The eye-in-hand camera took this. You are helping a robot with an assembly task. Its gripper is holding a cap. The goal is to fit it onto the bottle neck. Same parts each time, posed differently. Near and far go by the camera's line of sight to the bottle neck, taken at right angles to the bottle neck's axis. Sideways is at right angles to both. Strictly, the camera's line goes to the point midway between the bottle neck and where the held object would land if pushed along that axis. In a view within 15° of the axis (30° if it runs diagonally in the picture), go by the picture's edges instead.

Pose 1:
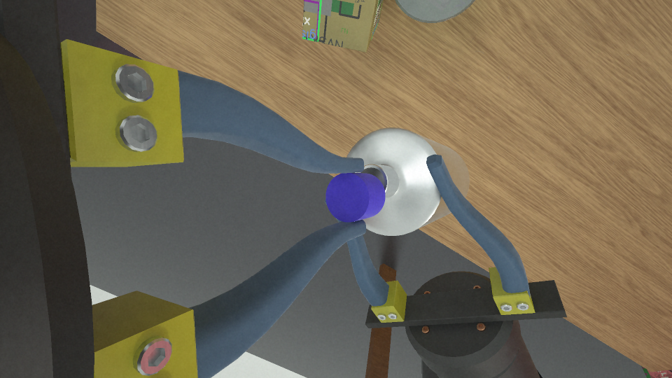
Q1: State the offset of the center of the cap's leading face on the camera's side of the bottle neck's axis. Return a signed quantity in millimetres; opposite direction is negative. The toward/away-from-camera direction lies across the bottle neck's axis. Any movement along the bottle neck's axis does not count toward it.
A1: -1.2

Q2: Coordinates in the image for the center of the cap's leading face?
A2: (364, 195)

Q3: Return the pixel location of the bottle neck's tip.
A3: (370, 182)

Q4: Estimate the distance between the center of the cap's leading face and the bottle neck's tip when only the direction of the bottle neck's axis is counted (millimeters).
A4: 5.1 mm

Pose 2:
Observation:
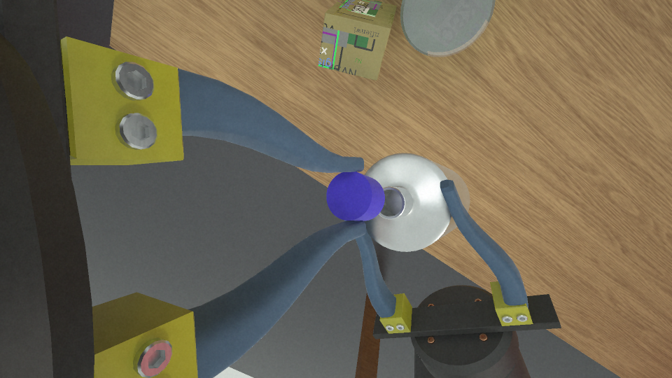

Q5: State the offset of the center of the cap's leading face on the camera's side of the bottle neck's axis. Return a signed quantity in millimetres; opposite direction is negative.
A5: -4.0

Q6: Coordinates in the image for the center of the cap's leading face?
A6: (363, 198)

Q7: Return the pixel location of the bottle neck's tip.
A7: (389, 203)

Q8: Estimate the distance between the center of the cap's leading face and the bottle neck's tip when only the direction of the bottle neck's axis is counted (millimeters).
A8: 24.5 mm

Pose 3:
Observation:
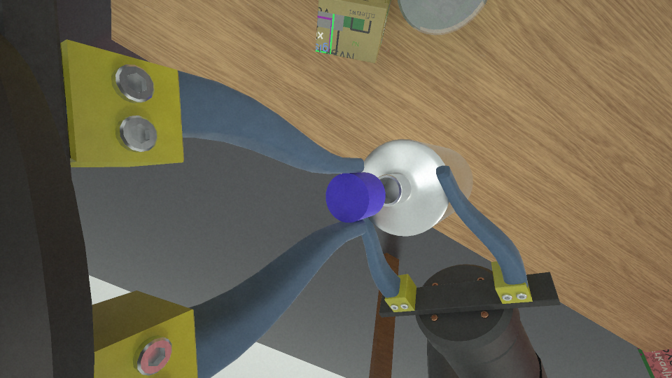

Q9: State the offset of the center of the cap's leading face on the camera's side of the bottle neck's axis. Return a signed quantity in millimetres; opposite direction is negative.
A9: 0.0

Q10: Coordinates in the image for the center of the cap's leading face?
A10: (364, 194)

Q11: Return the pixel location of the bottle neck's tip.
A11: (386, 190)

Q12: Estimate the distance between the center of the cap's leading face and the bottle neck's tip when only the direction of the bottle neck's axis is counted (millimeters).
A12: 27.1 mm

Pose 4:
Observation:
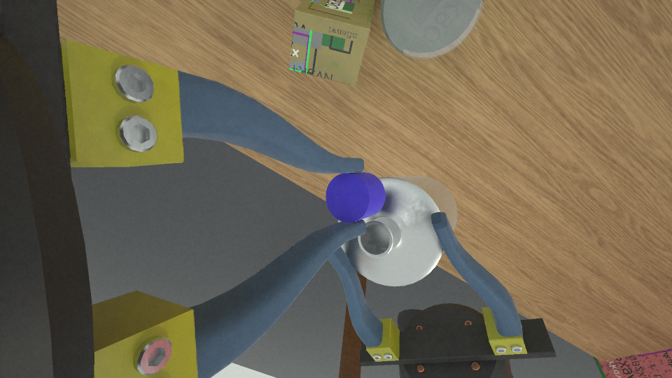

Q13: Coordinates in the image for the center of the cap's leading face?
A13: (364, 194)

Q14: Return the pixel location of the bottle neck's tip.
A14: (374, 239)

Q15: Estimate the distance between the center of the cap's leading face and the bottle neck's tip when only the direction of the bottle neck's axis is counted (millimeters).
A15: 1.3 mm

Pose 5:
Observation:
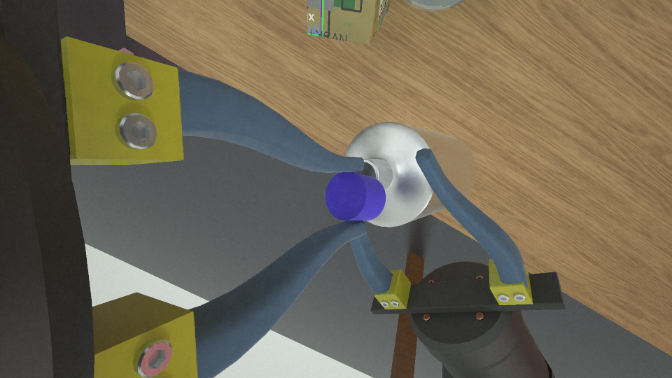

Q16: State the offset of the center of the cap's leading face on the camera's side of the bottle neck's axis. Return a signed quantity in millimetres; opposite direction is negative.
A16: 5.7

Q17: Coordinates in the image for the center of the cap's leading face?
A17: (365, 198)

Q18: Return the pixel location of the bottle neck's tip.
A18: (363, 176)

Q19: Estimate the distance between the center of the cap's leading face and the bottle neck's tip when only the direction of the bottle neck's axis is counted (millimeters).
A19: 9.1 mm

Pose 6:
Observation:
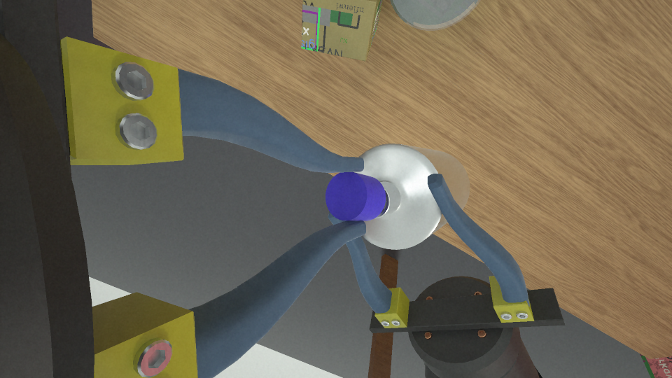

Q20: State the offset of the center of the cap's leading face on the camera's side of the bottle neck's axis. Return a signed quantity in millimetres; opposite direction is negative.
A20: 0.6

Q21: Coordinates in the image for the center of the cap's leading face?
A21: (365, 198)

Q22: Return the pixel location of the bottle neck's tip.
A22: (372, 200)

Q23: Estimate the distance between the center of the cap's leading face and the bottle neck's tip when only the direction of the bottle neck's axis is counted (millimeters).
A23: 8.3 mm

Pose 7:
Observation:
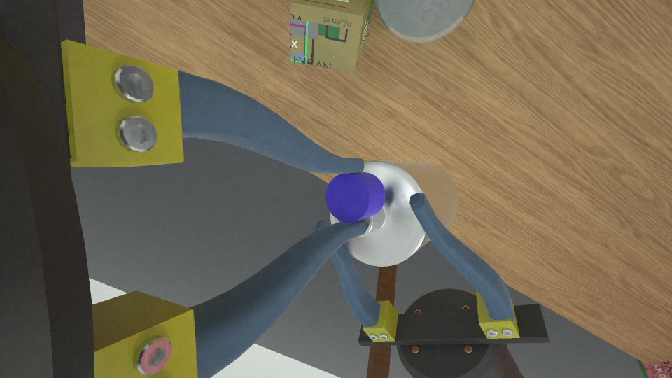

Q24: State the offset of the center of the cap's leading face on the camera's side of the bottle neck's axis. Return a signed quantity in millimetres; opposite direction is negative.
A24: 9.6

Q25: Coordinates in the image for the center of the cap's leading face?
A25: (364, 194)

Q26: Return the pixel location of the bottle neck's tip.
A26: (356, 219)

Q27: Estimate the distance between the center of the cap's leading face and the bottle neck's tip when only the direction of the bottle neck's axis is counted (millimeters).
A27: 2.9 mm
